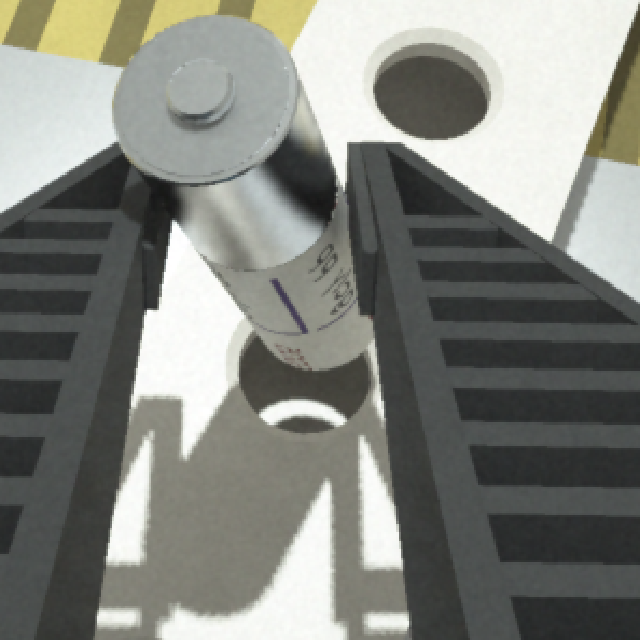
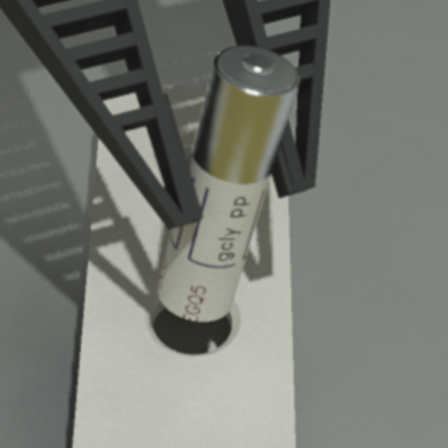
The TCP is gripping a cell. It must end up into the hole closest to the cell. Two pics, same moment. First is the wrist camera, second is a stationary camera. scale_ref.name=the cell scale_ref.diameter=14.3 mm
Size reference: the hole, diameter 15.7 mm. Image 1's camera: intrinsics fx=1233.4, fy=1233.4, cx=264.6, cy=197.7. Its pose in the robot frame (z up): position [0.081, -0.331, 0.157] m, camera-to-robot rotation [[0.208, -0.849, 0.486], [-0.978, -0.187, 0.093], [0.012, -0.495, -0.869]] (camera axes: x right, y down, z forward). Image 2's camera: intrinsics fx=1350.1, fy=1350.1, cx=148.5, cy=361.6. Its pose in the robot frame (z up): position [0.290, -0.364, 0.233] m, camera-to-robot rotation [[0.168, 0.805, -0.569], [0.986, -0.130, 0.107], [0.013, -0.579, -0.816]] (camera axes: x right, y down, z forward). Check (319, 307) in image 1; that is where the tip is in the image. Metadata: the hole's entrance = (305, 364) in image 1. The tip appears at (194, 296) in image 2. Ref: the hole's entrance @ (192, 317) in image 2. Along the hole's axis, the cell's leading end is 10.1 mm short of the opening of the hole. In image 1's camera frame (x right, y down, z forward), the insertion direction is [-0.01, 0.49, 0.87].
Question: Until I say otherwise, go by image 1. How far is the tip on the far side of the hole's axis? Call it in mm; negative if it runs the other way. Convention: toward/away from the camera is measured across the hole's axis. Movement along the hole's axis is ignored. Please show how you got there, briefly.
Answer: Image 1: tip at (319, 307), hole at (305, 364)
Image 2: tip at (194, 296), hole at (192, 317)
Let g be the gap along the axis, d the offset away from image 1's camera, and s the offset to the right in image 1
s ≈ 0.8 mm
In image 1 it looks 6.3 mm out along the axis: 0.38 g + 0.93 d - 0.01 s = 6.3
In image 2 it looks 3.9 mm out along the axis: 0.61 g - 0.75 d - 0.25 s = 3.9
Solving: g = 10.0 mm, d = 2.7 mm
Answer: +2.7
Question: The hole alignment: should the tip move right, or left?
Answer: Left
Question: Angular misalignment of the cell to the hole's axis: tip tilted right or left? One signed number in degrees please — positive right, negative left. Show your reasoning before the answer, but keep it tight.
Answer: Tip at (319, 307)
50 mm back along its center line: (202, 95)
If it were straight, that would be at (353, 27)
The difference has a component of 140.3 px left
At about 13.51 px/mm, that's 140.3 / 13.51 = 10.4 mm
Its top leans asin(10.4 / 50) = 12° that way, so its tip points right
Answer: +12
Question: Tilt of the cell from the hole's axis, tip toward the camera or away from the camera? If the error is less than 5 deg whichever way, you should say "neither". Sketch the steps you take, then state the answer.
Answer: Tip at (319, 307)
50 mm back along its center line: (202, 95)
If it were straight, that would be at (353, 27)
The difference has a component of 72.1 px toward the camera
At about 11.03 px/mm, that's 72.1 / 11.03 = 6.5 mm
Its top leans asin(6.5 / 50) = 7° that way, so its tip points away from the camera
Answer: Away
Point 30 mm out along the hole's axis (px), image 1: (318, 244)
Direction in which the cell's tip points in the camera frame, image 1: [0.21, 0.39, 0.90]
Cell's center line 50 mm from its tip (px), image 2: (257, 68)
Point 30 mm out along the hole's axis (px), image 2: (199, 214)
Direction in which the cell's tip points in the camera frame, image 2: [-0.18, 0.71, 0.69]
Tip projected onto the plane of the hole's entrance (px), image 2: (192, 329)
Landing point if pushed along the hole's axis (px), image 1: (315, 343)
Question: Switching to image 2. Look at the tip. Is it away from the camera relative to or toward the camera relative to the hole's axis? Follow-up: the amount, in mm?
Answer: Toward, 2.8 mm
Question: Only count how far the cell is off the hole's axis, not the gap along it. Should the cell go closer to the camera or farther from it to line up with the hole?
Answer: Farther
